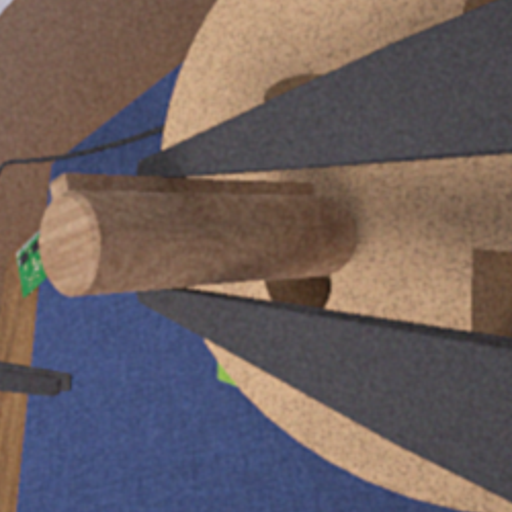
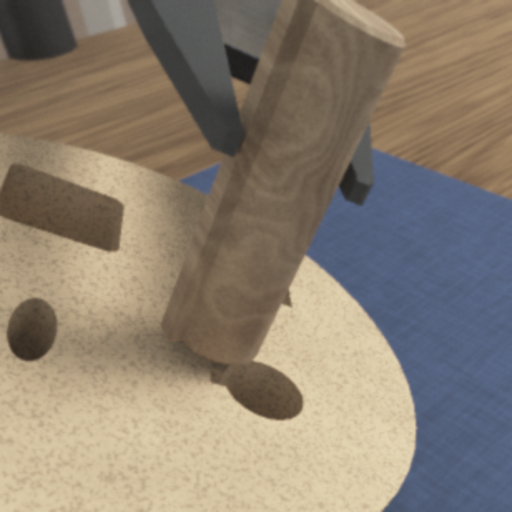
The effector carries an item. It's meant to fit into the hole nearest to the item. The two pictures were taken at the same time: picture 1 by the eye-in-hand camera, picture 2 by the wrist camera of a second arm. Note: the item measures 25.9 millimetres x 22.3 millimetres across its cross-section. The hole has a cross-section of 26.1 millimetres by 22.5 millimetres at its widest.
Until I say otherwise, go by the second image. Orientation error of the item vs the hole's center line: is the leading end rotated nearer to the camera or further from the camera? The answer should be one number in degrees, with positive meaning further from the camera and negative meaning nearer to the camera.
-1

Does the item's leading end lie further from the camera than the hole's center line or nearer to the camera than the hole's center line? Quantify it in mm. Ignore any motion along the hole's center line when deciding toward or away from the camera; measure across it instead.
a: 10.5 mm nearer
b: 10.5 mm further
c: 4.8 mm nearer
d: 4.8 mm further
d

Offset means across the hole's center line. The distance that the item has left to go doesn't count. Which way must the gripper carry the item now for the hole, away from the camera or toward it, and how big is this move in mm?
Toward the camera, 4.8 mm.

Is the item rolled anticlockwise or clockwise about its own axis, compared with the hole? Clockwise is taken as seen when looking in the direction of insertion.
Anticlockwise

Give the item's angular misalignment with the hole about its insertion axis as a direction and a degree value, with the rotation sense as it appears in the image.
anticlockwise 18 deg

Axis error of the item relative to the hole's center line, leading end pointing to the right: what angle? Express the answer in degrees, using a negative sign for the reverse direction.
+2

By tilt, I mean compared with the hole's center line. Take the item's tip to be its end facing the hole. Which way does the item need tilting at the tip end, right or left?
Left
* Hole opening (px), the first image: (295, 280)
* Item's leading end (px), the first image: (319, 235)
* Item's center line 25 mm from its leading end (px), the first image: (258, 237)
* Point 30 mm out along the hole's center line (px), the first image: (223, 289)
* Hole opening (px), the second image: (264, 389)
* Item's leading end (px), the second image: (216, 339)
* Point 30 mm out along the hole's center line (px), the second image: (313, 301)
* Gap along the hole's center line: 4.0 mm
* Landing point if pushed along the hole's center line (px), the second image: (211, 351)
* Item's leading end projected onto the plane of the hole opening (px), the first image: (328, 235)
